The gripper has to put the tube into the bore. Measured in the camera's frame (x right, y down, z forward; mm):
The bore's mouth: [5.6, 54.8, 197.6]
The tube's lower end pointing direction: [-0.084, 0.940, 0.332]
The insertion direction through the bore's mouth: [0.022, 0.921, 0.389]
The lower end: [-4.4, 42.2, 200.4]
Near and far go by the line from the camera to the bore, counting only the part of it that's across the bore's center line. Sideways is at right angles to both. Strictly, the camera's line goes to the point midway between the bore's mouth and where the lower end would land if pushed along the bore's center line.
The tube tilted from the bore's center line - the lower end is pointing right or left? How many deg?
6° left
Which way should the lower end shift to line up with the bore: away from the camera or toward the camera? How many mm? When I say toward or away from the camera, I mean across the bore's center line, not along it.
7.5 mm toward
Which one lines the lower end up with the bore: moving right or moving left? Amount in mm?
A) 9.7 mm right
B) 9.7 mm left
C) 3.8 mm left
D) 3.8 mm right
A
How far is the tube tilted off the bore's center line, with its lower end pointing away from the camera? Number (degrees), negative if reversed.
-3
